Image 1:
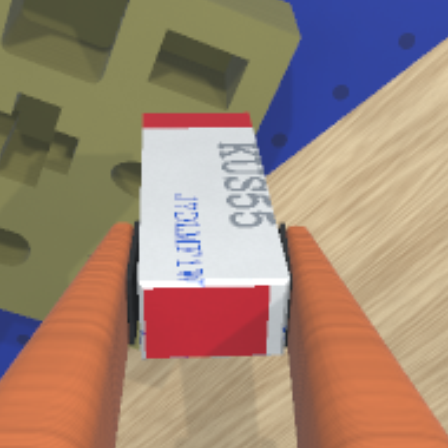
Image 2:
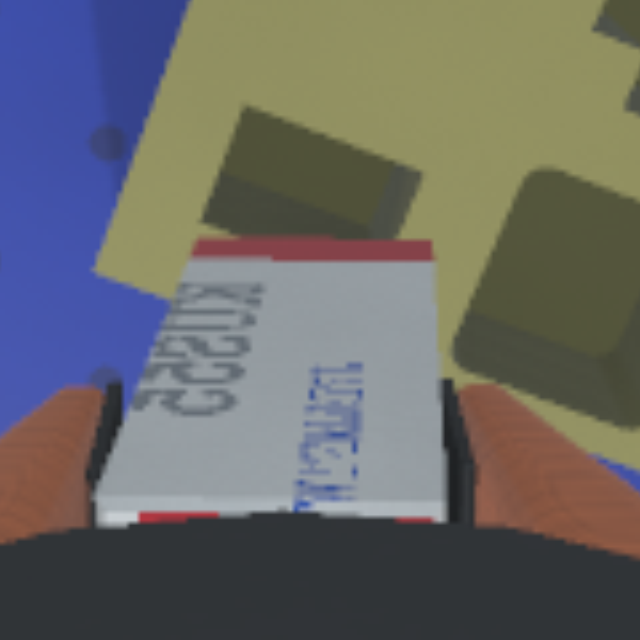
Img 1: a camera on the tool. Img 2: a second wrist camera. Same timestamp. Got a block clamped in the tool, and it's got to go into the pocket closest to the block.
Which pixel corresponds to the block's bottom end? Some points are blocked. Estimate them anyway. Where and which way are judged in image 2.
(315, 310)
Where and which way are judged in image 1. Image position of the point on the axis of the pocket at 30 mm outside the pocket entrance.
(197, 111)
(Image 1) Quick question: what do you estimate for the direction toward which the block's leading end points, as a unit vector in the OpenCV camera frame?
[-0.06, -0.53, 0.85]
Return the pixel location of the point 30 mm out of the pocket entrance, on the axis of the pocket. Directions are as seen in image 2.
(312, 259)
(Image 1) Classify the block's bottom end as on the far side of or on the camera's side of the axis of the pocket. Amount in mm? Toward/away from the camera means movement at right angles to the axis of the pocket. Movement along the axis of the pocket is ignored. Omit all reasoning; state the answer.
0 mm
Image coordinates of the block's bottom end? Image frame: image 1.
(195, 143)
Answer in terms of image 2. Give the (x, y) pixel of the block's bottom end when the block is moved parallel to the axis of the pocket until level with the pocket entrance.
(313, 198)
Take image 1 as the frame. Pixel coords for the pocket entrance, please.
(198, 71)
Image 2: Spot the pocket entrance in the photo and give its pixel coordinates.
(311, 197)
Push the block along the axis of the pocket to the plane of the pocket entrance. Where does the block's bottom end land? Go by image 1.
(197, 70)
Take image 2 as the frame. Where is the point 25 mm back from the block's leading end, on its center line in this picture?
(302, 390)
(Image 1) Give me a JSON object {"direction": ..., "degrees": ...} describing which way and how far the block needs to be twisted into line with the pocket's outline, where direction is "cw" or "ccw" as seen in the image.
{"direction": "cw", "degrees": 21}
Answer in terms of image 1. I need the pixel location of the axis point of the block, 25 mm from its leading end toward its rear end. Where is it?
(200, 192)
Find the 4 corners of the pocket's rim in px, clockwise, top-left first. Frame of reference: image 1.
(167, 28), (249, 60), (227, 111), (147, 81)
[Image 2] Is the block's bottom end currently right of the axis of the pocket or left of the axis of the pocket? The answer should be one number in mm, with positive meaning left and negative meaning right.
0
